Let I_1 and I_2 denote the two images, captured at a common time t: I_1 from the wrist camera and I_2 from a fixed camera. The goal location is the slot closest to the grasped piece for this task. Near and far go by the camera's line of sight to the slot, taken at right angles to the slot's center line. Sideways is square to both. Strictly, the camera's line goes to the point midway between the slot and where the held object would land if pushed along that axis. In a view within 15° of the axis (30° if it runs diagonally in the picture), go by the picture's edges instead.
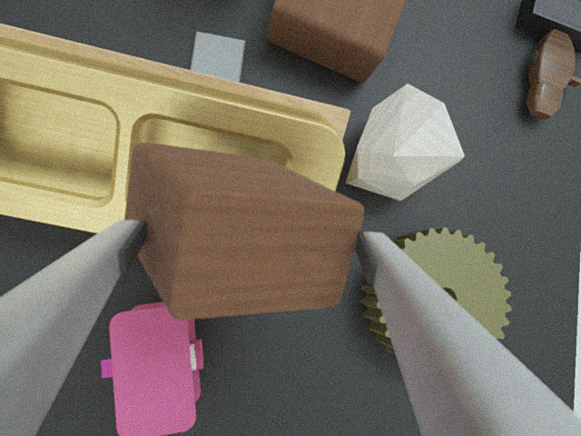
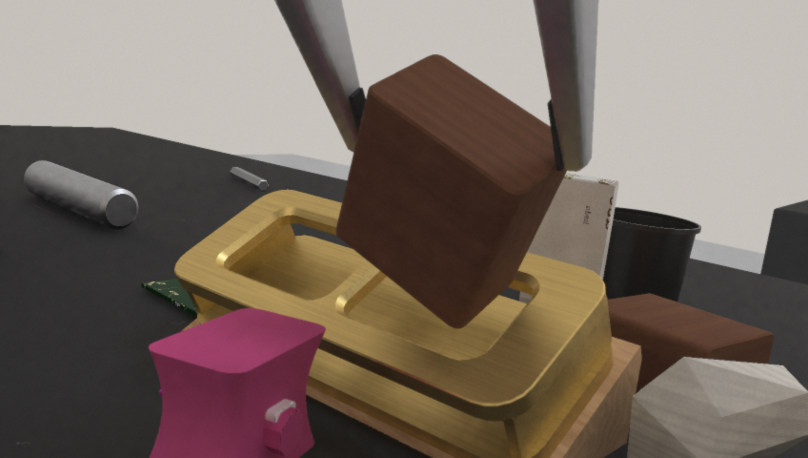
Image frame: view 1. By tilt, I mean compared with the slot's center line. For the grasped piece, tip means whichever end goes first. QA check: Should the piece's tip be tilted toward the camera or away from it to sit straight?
The tip should be tilted 14° toward the camera.

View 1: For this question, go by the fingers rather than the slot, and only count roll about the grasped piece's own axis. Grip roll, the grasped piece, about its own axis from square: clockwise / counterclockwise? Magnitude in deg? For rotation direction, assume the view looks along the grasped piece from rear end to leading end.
clockwise, 10°

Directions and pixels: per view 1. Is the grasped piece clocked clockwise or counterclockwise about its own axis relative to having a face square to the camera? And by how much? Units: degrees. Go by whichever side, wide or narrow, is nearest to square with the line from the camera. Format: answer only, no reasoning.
counterclockwise, 34°

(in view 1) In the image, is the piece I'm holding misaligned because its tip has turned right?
No
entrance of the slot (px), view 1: [208, 181]
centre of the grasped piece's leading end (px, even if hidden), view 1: [202, 194]
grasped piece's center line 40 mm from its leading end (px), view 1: [266, 248]
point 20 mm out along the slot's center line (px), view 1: [198, 204]
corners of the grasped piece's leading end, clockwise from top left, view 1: [135, 142], [271, 160], [255, 236], [124, 233]
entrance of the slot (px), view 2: [434, 294]
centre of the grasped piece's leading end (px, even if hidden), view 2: [424, 256]
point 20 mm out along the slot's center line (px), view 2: [417, 233]
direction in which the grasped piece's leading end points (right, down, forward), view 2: [-0.22, 0.68, 0.70]
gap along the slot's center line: 12.6 mm
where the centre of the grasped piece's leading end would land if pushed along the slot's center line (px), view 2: [434, 294]
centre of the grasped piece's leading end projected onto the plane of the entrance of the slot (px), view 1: [208, 181]
